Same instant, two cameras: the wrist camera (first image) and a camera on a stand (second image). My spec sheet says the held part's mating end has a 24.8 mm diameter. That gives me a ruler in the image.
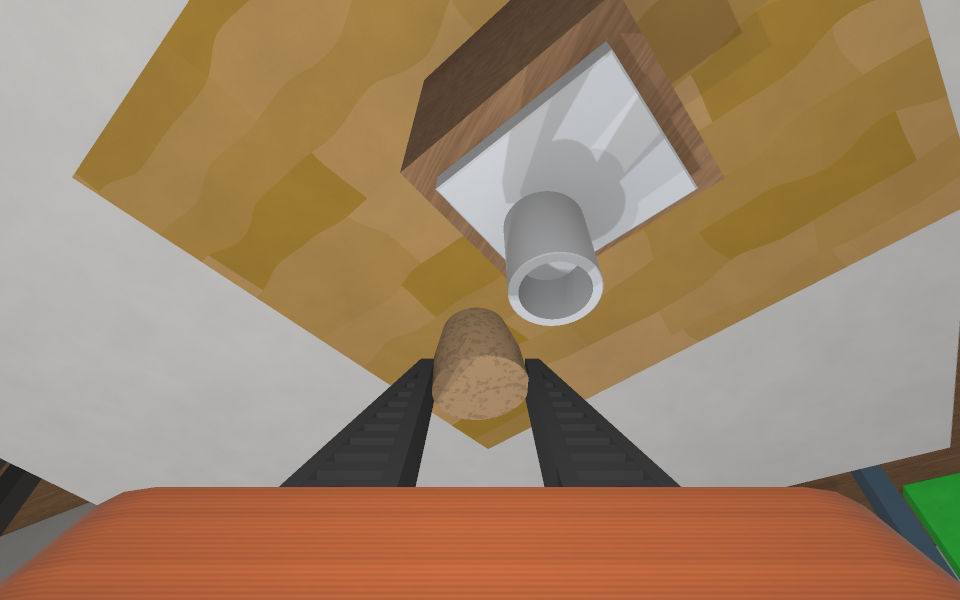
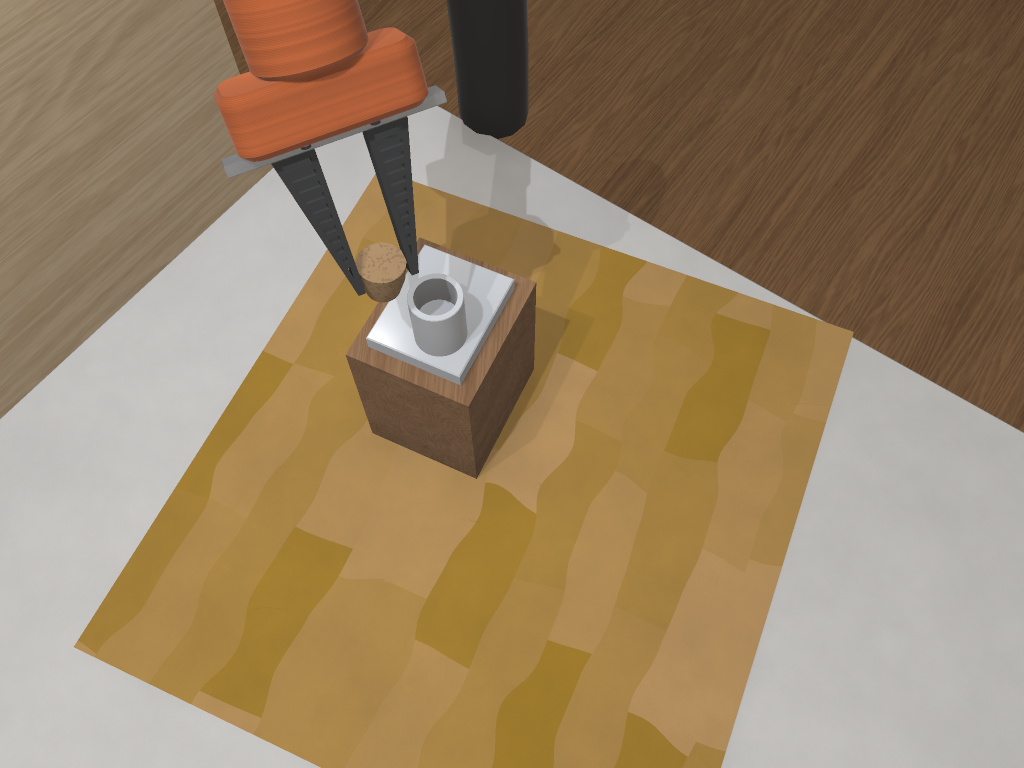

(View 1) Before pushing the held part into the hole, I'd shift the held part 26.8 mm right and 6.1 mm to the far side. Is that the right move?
No. Swing the held part's tail end 5 degrees left, pivoting on its leading end. Then make that move, and slide it straight in.

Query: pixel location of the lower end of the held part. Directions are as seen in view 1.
(474, 331)

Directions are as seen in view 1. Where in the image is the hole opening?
(555, 291)

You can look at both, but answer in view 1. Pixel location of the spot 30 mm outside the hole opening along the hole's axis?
(567, 356)

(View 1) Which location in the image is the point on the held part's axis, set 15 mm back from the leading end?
(478, 368)

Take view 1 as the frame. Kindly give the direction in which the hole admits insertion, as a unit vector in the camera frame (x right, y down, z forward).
[0.00, -0.65, 0.76]

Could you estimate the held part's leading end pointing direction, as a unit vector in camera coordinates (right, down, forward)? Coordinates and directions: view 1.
[-0.09, -0.64, 0.76]

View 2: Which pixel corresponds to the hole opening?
(435, 296)

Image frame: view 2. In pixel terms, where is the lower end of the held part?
(383, 287)

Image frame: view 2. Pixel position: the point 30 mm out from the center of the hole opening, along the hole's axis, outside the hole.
(430, 266)

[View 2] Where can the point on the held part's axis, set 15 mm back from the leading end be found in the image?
(381, 271)

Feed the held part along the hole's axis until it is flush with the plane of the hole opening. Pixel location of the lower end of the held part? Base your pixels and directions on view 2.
(388, 310)

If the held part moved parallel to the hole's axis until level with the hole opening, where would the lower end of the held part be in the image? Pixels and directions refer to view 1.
(474, 284)

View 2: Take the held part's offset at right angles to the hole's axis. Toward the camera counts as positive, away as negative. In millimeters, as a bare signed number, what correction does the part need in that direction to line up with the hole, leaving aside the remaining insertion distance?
-3.1

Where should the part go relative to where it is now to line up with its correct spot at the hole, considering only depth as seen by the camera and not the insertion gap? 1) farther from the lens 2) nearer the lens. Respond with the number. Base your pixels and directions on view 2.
1
